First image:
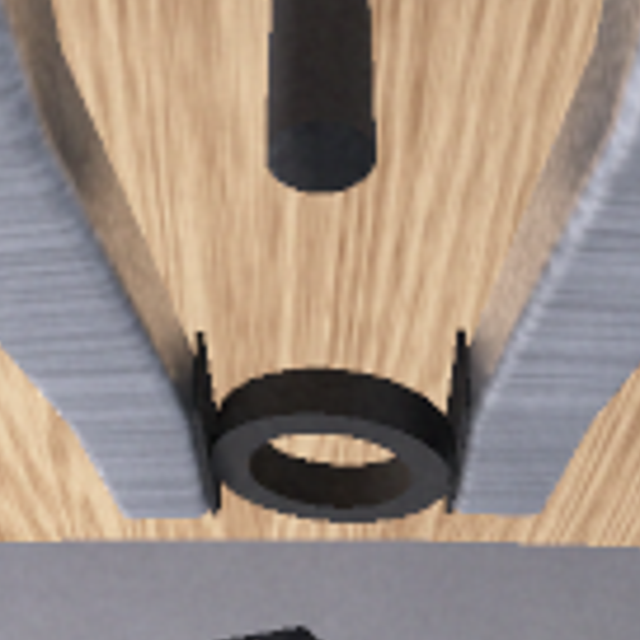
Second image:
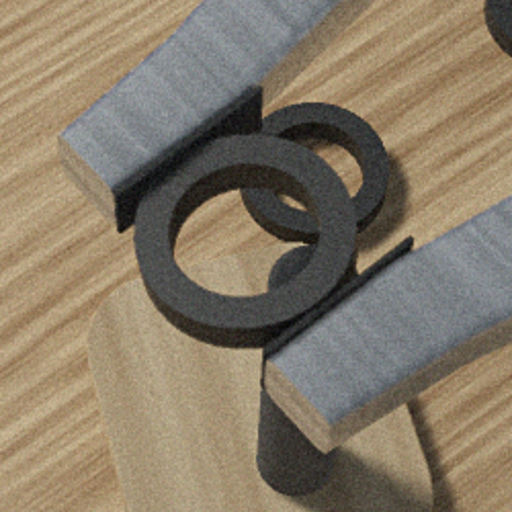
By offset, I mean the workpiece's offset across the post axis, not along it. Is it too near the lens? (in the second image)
Yes
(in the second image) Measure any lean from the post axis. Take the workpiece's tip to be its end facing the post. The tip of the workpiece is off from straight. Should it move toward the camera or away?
away
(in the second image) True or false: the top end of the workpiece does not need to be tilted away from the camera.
True
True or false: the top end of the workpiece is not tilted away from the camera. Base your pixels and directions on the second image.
False
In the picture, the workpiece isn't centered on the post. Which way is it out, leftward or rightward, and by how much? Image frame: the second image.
Leftward, 7.9 mm
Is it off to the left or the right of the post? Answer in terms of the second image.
left
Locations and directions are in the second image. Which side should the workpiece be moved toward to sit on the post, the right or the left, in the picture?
right
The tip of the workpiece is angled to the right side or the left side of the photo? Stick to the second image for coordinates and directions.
It is angled to the right side.
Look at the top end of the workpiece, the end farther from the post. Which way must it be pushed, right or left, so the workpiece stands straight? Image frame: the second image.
Right
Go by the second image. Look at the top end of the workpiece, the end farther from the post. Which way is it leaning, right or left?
Left
